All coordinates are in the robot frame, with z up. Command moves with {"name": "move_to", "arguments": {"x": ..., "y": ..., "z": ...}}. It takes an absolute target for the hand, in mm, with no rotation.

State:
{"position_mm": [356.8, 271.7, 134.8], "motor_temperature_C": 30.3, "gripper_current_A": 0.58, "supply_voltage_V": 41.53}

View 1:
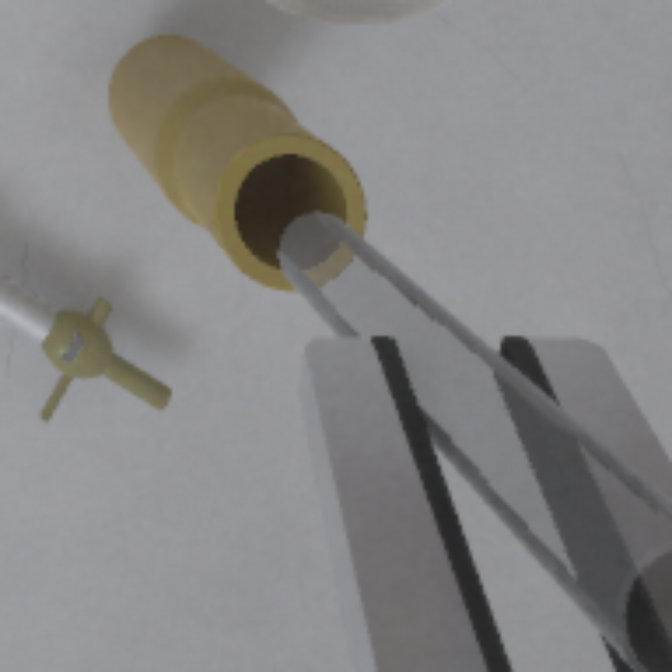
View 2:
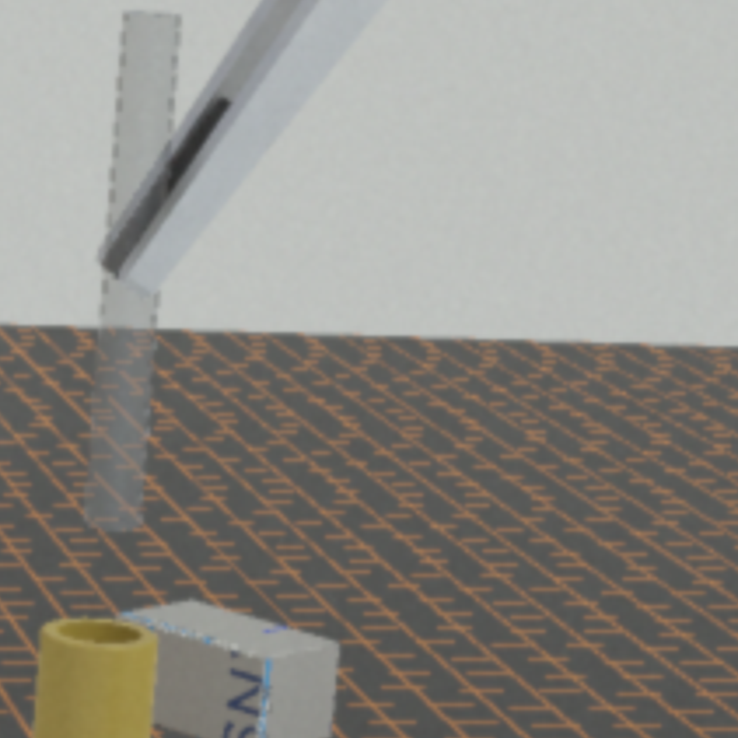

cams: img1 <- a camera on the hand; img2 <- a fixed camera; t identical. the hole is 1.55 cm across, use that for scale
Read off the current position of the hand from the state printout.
[356.8, 271.7, 134.8]

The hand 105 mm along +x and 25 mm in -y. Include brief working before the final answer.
Now at [356.8, 271.7, 134.8]
Move by [105.0, -25.0, 0.0]
x: 356.8 + 105.0 = 461.8
y: 271.7 - 25.0 = 246.7
z: 134.8 + 0.0 = 134.8
Final answer: {"name": "move_to", "arguments": {"x": 461.8, "y": 246.7, "z": 134.8}}
